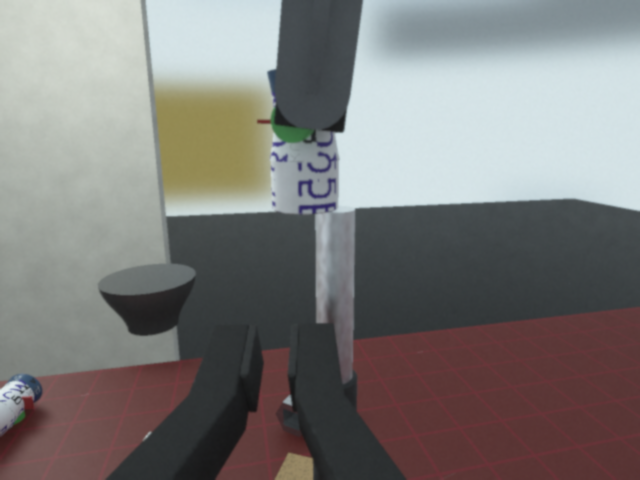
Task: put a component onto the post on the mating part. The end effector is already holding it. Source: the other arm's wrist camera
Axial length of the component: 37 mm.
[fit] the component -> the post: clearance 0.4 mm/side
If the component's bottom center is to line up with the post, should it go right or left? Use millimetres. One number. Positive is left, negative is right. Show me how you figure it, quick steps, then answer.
Bottom at [305, 208], post at [335, 208]
Gap along the axis ≈ 1.7 mm
Pushed straight on, it lands at [305, 213]
Its miss has a component of 29.6 px left
Scale that way ≈ 3.28 px/mm
Offset = 29.6 / 3.28 = 9.0 mm
=> -9.0

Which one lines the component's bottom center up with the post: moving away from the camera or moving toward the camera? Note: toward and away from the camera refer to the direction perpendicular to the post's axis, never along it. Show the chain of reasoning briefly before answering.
Bottom at [305, 208], post at [335, 208]
Gap along the axis ≈ 1.7 mm
Pushed straight on, it lands at [305, 213]
Its miss has a component of 4.6 px toward the camera
Scale that way ≈ 0.61 px/mm
Offset = 4.6 / 0.61 = 7.5 mm
=> away

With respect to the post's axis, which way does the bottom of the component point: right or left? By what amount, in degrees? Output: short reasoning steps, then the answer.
Bottom at [305, 208]
20 mm back along its center line: [304, 138]
If it were straight, that would be at [304, 138]
The difference has a component of 0.0 px left
At about 3.53 px/mm, that's 0.0 / 3.53 = 0.0 mm
Its top leans asin(0.0 / 20) = 0° that way
=> 0°

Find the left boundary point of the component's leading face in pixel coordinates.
[272, 208]

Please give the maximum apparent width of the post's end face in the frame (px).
39 px

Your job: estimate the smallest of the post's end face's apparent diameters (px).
7 px

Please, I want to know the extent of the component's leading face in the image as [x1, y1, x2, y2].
[272, 202, 338, 214]

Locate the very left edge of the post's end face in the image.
[315, 208]

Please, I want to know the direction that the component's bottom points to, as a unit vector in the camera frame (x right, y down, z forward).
[0.00, 0.97, 0.23]

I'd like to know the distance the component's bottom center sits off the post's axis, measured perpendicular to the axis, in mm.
11.7 mm
